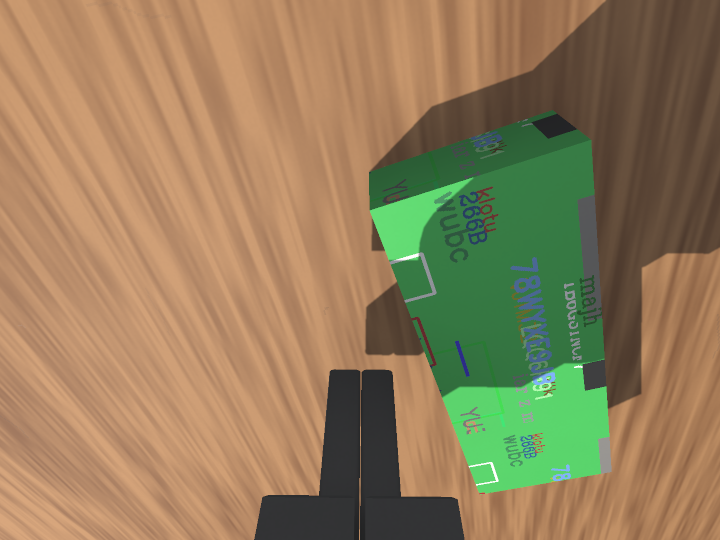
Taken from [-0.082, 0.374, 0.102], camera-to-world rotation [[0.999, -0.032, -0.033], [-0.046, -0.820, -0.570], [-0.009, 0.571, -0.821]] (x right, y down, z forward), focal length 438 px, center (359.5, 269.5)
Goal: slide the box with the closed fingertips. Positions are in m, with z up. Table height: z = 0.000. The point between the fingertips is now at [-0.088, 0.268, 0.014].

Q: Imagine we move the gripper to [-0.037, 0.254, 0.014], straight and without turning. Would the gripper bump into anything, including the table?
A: Yes
